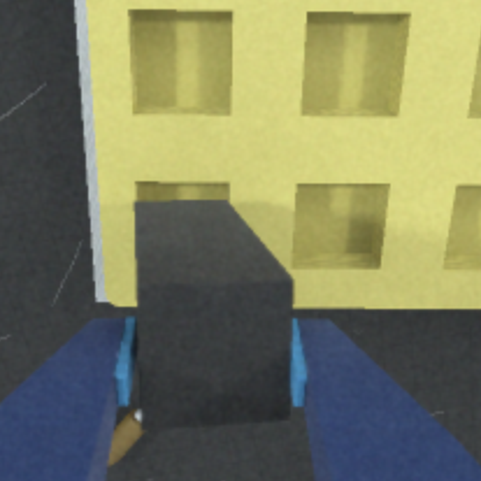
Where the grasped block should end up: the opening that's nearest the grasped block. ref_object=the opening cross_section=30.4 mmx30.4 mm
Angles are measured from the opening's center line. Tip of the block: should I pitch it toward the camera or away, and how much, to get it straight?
Toward, 10°
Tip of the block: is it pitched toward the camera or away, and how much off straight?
Away, 10°
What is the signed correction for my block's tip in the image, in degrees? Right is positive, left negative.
6°
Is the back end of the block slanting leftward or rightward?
It slants rightward.
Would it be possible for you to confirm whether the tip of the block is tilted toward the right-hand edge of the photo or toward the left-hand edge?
It is tilted toward the left-hand edge.
